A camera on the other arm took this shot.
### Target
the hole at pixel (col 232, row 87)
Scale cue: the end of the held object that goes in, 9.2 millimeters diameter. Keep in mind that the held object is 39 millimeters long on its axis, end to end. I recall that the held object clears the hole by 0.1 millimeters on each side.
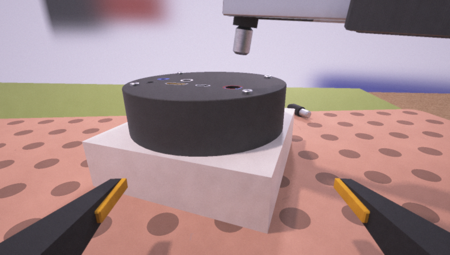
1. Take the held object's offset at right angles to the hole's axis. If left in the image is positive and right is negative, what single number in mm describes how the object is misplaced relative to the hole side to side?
-4.5 mm
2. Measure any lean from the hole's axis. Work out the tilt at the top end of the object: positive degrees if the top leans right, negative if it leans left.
+8°
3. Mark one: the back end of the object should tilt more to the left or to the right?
left
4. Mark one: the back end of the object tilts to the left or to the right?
right
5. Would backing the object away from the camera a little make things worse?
No
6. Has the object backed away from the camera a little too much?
No
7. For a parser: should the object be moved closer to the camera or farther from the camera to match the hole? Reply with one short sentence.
It should be moved farther from the camera.
